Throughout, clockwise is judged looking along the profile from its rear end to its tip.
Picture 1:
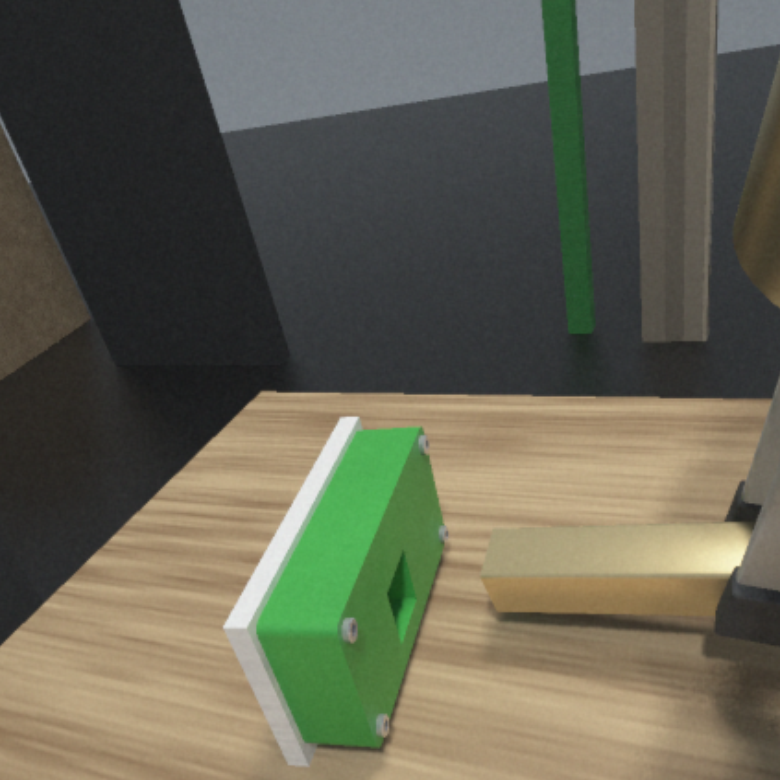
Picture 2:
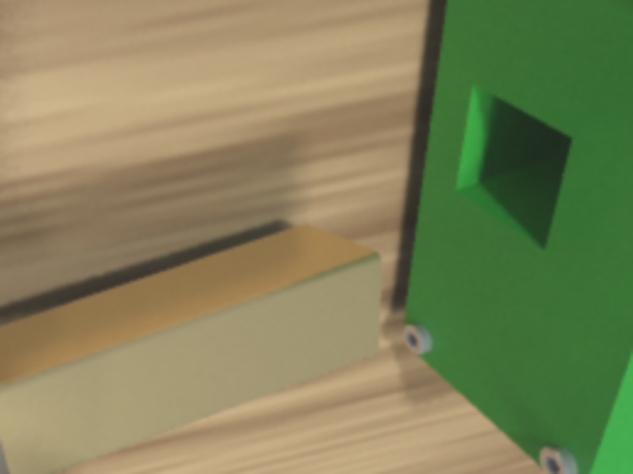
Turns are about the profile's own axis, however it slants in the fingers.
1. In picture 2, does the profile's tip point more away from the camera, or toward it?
Away
